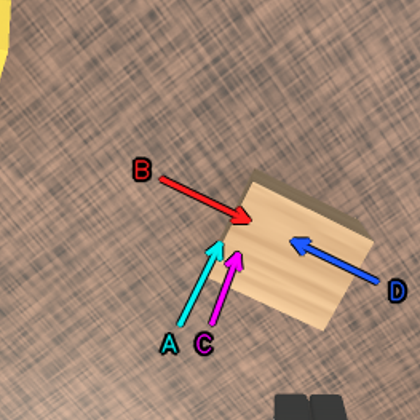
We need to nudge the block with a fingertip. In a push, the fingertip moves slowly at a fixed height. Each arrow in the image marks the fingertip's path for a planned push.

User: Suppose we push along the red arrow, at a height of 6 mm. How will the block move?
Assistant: It slides along with almost no turn.
